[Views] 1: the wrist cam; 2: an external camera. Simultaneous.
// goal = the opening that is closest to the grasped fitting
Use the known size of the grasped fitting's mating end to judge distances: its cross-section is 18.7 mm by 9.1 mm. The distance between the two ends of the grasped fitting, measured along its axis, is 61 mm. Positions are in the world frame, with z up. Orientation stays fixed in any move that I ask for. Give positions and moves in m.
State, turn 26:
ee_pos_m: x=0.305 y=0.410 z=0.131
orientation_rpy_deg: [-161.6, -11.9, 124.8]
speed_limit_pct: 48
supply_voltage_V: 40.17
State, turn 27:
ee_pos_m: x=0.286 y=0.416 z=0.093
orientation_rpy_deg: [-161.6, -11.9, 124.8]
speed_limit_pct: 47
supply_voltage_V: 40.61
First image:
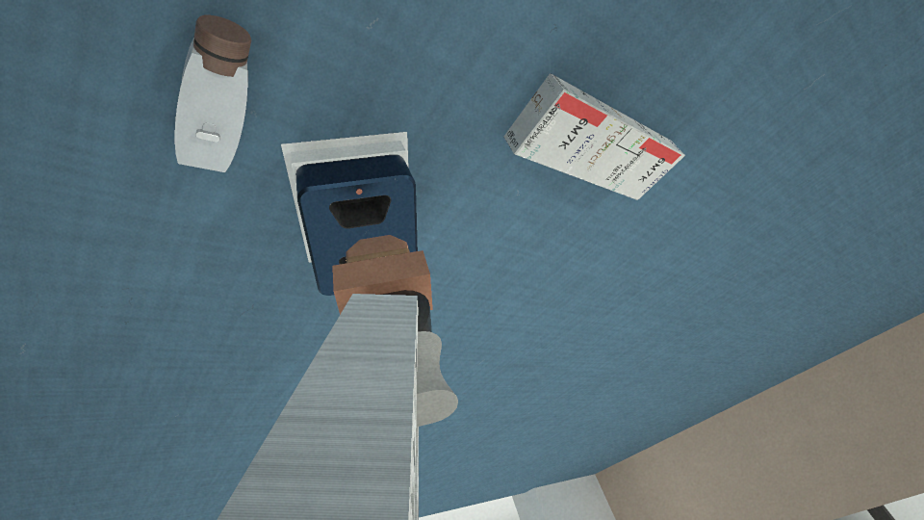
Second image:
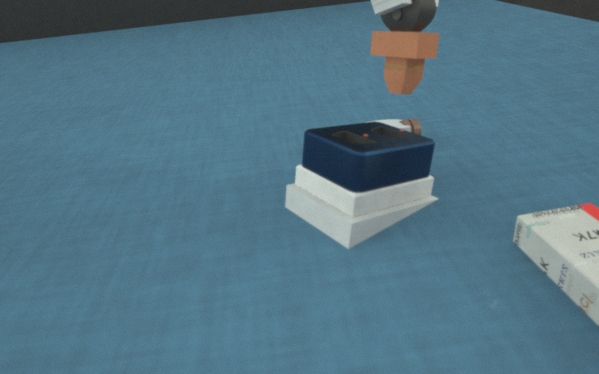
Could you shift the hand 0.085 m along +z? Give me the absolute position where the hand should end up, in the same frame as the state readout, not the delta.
x=0.286 y=0.416 z=0.178
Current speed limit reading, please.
47%
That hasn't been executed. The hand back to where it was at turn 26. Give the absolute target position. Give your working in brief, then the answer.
Now at x=0.286 y=0.416 z=0.093
Move by x=0.019 y=-0.006 z=0.038
x: 0.286 + 0.019 = 0.305
y: 0.416 - 0.006 = 0.410
z: 0.093 + 0.038 = 0.131
Answer: x=0.305 y=0.410 z=0.131
